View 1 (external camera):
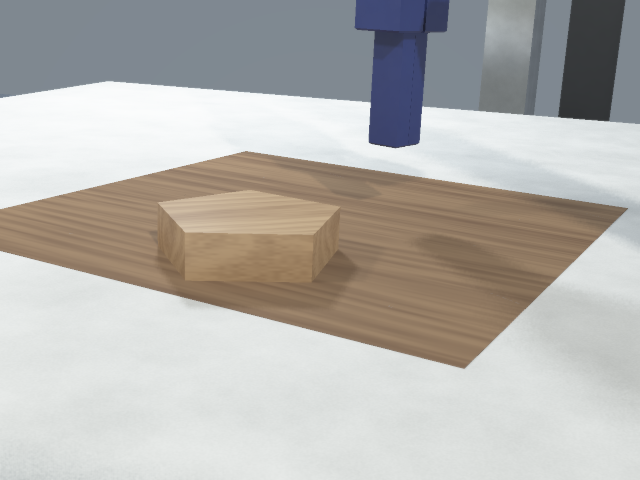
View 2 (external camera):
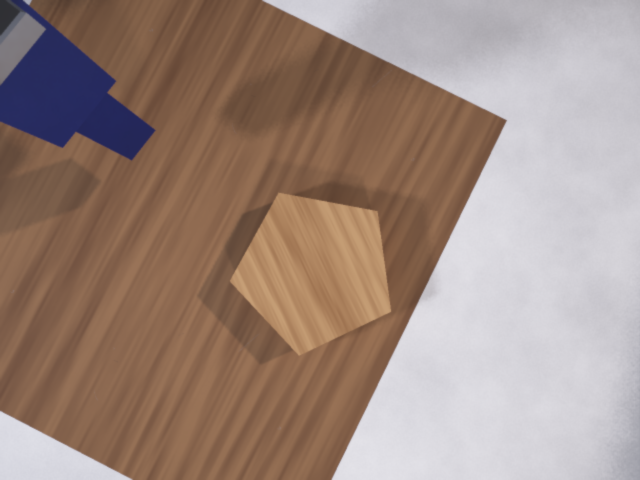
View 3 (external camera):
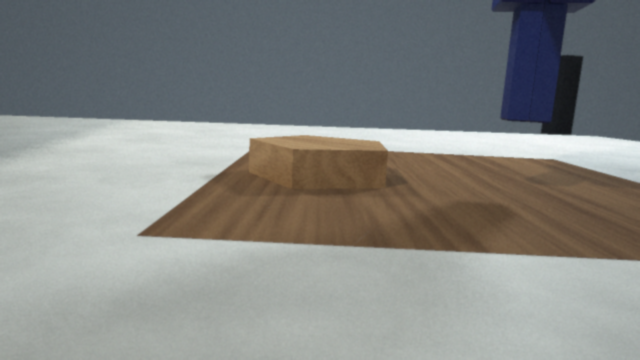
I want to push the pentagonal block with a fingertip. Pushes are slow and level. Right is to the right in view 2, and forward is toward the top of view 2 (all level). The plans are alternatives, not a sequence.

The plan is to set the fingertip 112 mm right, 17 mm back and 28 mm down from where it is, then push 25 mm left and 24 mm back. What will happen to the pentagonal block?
It slides, and turns counterclockwise by about 10° (seen from above).

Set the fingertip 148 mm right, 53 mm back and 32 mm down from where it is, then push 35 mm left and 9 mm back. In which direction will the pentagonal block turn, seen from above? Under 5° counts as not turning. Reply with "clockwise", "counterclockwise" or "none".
none

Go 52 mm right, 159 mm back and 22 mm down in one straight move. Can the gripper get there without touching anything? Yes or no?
Yes

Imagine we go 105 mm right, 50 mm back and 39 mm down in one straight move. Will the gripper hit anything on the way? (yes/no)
yes
